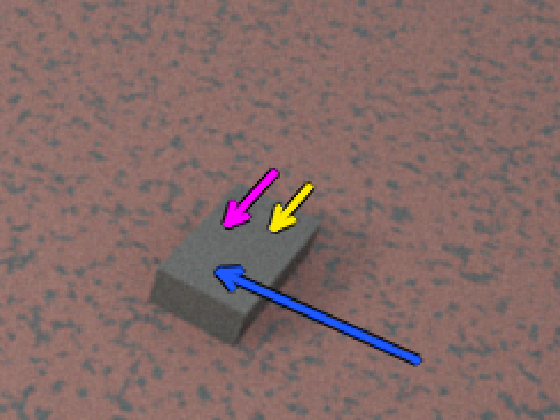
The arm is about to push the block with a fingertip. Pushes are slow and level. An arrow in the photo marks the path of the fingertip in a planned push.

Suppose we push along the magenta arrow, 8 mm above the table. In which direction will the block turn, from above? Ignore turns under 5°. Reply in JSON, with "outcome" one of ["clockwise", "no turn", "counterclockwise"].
{"outcome": "counterclockwise"}
